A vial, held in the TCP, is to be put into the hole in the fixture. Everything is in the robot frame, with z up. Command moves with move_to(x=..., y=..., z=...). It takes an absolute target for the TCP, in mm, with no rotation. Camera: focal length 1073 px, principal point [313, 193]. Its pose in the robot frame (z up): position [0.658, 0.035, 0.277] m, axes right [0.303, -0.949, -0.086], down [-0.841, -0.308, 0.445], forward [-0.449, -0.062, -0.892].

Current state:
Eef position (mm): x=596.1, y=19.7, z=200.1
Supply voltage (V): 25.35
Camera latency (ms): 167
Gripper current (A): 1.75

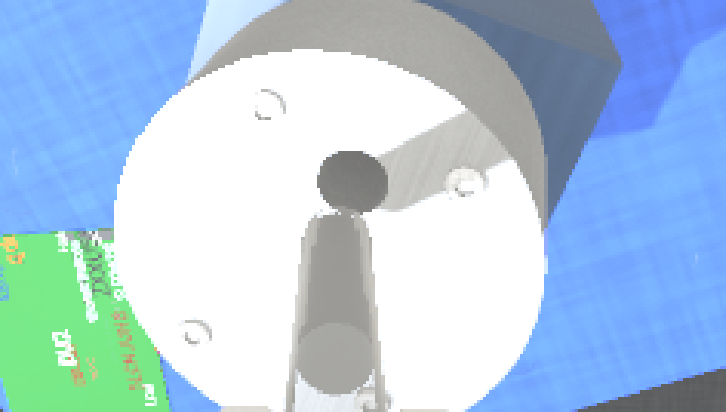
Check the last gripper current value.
1.75 A
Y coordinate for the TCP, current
19.7 mm
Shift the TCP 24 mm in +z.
move_to(x=596.1, y=19.7, z=224.1)
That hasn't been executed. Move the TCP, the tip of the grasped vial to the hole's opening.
move_to(x=598.9, y=19.1, z=187.7)
